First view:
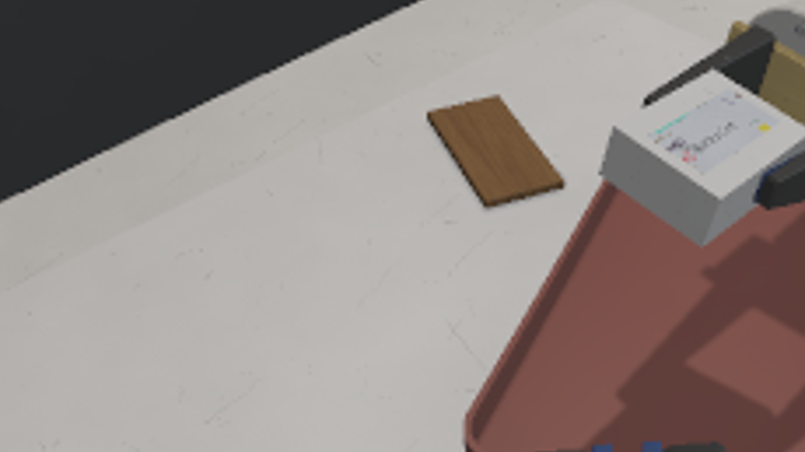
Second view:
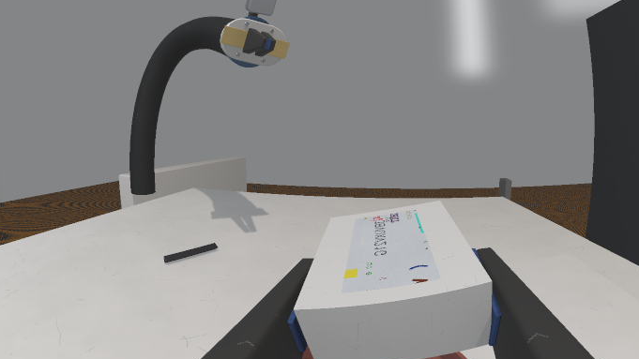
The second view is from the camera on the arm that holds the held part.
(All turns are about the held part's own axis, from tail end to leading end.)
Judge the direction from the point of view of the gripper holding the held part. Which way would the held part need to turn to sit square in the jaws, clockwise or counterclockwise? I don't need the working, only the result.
clockwise

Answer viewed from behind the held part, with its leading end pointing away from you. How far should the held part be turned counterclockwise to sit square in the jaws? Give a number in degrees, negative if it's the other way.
-4.2

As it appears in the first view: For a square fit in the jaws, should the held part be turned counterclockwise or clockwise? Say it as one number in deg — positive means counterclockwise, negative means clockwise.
+4.2

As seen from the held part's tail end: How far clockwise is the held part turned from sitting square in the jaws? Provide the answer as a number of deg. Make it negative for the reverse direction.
-4.2
